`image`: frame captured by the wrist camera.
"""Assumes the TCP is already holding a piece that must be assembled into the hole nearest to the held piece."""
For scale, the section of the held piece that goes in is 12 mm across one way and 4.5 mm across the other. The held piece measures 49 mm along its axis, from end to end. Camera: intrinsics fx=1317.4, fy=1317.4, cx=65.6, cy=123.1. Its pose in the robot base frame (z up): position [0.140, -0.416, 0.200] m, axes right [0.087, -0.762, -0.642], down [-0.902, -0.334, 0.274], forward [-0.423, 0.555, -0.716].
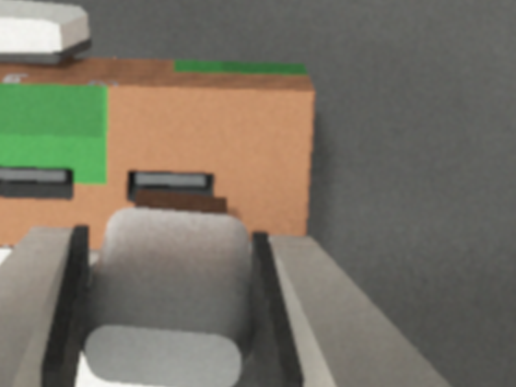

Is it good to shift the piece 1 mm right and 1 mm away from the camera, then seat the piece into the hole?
Not yet. That move goes the wrong way. Tilt the piece's rear end 2.5 deg right and 3.4 deg away from the camera, pivoting on its tip. Turn it 2.0 deg counterclockwise, as seen from its rear end. Shift the piece 1 mm left and 1 mm away from the camera. Then guide it straight in.
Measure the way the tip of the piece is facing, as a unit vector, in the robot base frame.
[-0.19, 0.52, -0.83]
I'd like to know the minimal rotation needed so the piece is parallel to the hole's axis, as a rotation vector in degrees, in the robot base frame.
[3, -2, -2]
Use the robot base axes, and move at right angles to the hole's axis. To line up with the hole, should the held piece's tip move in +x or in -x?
-x
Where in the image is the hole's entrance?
(170, 187)
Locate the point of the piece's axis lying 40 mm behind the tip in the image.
(166, 323)
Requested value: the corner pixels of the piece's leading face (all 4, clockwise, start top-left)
(137, 189), (227, 196), (225, 228), (135, 221)
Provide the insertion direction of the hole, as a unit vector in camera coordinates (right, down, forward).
[0.08, -0.29, 0.95]
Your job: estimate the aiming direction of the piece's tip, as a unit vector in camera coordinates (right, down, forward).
[0.12, -0.23, 0.96]
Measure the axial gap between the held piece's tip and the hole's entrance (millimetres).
11 mm
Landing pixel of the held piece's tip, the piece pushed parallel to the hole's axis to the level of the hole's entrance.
(180, 182)
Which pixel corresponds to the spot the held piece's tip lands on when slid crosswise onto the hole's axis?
(170, 214)
